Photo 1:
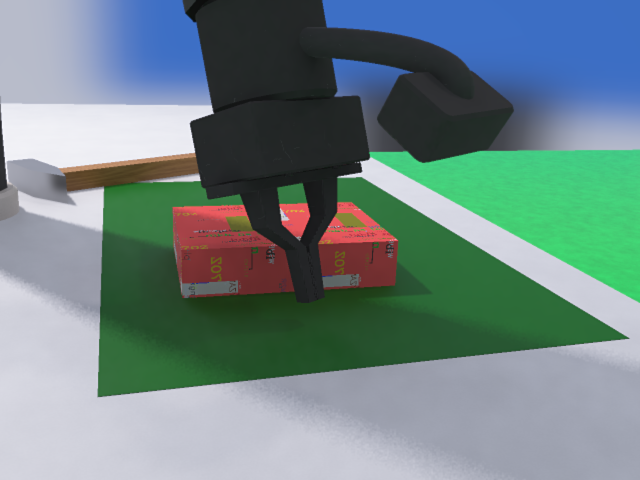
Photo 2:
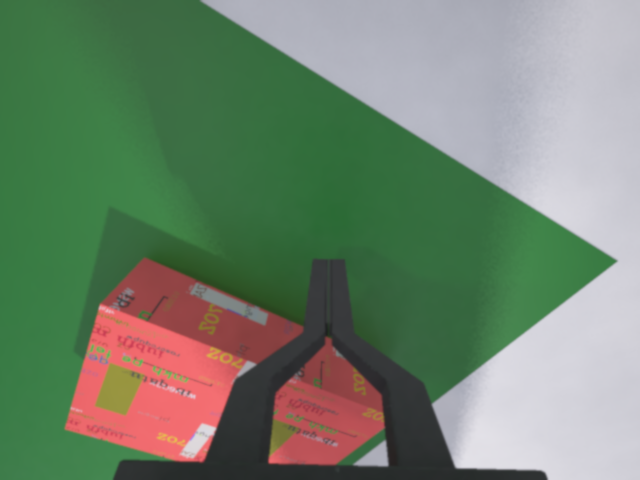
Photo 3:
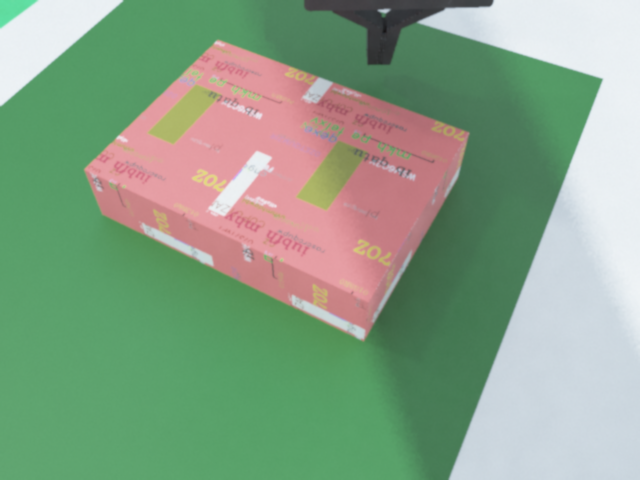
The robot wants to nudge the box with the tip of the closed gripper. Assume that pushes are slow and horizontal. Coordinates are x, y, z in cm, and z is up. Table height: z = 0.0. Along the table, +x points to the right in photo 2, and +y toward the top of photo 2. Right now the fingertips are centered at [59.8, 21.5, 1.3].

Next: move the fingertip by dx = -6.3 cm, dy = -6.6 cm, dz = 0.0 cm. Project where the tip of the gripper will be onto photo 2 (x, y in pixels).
[202, 372]

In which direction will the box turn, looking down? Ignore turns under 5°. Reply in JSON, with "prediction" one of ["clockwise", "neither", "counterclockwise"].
{"prediction": "counterclockwise"}

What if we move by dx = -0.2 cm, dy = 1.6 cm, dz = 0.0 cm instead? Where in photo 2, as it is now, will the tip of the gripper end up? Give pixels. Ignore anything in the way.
[325, 231]

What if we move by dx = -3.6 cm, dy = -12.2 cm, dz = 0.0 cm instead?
[264, 433]

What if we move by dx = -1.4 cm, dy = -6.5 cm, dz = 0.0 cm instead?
[298, 373]
